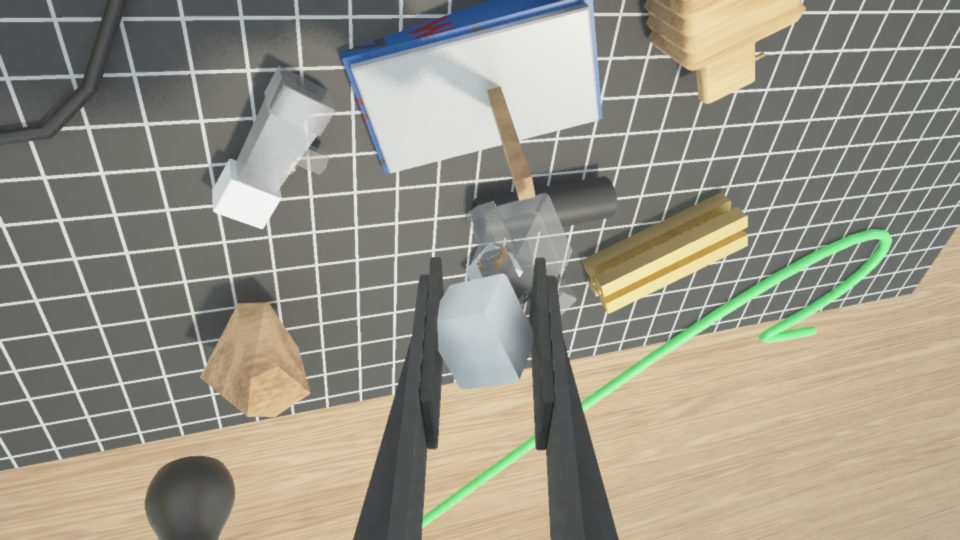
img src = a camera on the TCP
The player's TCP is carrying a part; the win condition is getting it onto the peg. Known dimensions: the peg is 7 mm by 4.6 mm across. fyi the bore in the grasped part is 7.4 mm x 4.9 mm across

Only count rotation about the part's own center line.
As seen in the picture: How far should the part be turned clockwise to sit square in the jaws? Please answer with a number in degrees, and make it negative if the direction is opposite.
25.3
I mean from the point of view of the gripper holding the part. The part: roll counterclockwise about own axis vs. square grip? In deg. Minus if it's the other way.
25.3
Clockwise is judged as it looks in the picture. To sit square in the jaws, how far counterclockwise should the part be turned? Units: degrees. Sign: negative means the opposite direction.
-25.3
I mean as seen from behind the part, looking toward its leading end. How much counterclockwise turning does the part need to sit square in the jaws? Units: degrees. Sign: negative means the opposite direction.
-25.3
